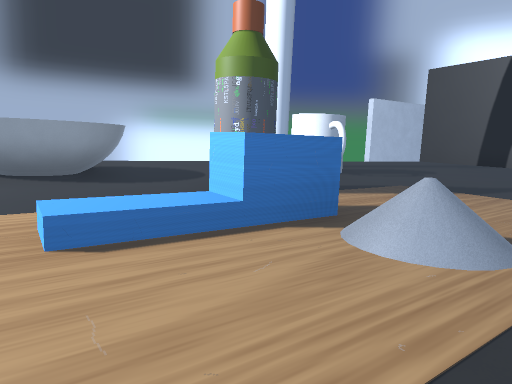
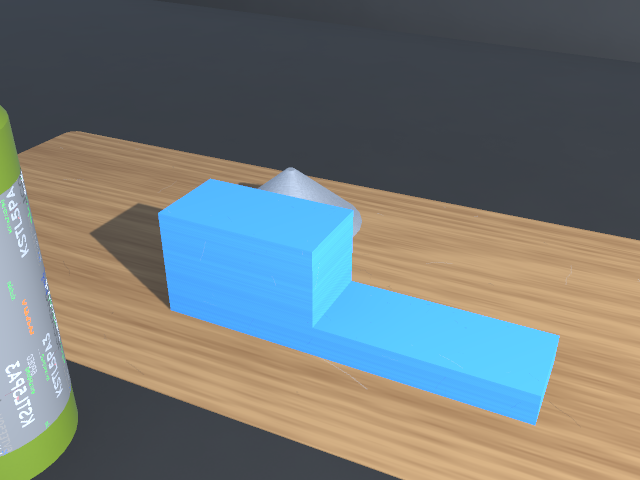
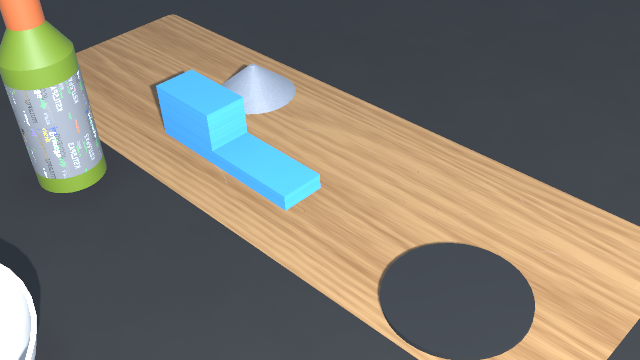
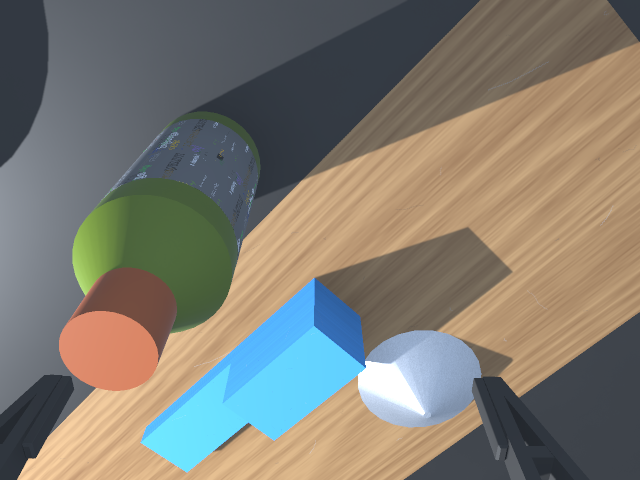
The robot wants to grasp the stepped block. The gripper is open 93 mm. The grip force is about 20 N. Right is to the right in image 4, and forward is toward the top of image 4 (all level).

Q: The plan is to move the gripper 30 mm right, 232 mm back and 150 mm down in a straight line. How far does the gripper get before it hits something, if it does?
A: All the way
